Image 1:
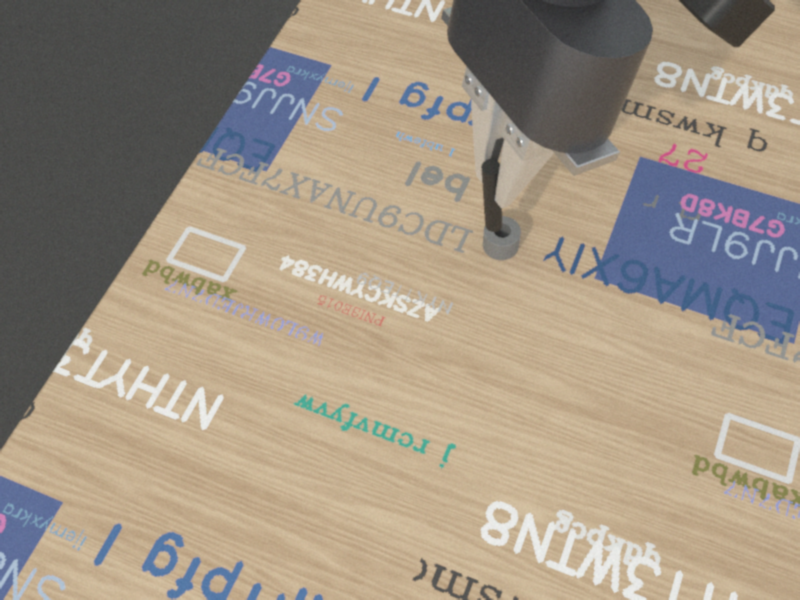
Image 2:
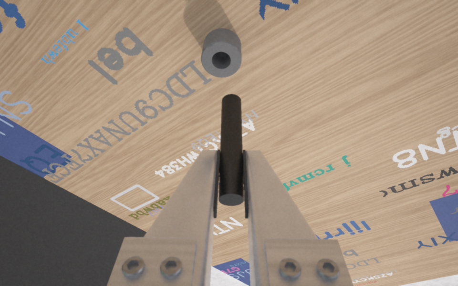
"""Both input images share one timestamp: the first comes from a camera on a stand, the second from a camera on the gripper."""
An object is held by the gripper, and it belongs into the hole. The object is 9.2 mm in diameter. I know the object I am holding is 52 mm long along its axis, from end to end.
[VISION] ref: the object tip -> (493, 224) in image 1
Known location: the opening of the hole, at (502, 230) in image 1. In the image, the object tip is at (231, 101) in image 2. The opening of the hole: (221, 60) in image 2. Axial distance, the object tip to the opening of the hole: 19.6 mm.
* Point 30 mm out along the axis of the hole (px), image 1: (505, 197)
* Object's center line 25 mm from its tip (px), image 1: (492, 197)
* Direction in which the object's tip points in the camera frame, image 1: [0.10, 0.45, 0.89]
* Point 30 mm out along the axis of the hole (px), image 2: (218, 97)
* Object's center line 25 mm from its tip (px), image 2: (231, 142)
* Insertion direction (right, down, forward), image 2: [0.02, -0.71, 0.70]
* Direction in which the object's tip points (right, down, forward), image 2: [0.01, -0.78, 0.63]
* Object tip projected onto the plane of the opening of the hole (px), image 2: (232, 78)
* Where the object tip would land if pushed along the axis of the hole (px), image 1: (491, 245)
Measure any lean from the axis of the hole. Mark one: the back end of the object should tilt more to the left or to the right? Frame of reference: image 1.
right
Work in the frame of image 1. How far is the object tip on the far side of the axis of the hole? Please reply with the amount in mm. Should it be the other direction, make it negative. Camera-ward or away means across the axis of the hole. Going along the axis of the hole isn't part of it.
-10.3
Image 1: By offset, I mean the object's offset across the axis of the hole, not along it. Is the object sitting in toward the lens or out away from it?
in
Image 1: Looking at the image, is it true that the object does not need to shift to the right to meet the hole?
No
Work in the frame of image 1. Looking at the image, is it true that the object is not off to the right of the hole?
Yes
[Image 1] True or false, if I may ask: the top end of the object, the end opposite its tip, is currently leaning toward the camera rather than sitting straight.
True
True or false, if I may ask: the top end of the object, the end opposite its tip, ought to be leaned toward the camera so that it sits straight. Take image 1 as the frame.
False
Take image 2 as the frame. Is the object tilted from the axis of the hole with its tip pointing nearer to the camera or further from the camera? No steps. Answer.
Nearer
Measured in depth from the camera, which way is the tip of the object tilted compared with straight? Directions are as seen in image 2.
Toward the camera
